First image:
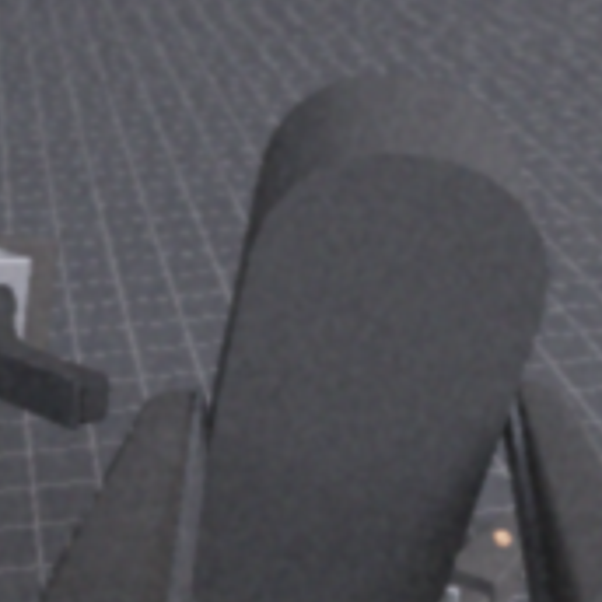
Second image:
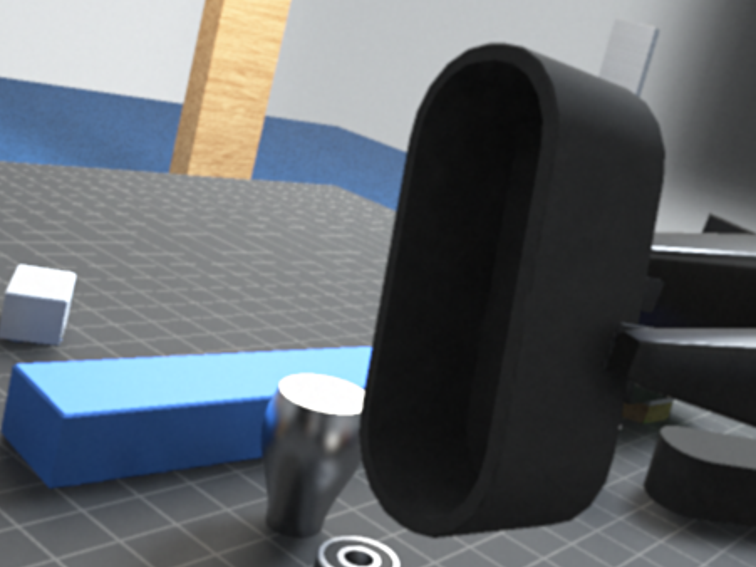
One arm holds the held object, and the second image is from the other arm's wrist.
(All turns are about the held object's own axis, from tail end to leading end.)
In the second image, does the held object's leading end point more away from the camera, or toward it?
Toward
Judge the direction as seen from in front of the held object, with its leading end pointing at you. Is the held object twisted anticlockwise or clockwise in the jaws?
Anticlockwise
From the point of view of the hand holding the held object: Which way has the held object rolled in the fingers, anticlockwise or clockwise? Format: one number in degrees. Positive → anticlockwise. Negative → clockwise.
-14.3
